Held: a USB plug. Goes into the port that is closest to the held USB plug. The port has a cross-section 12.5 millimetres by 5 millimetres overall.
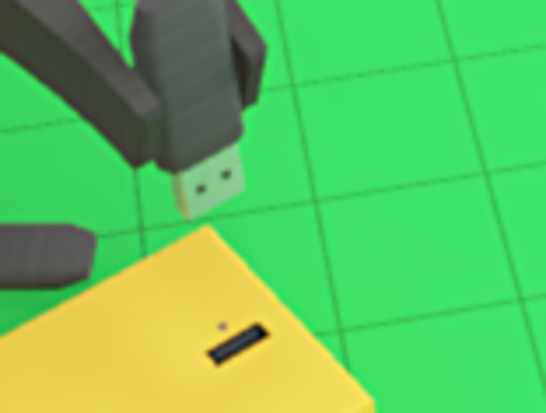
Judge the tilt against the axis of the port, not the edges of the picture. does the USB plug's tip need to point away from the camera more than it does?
yes

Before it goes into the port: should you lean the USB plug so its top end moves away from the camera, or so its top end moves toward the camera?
toward
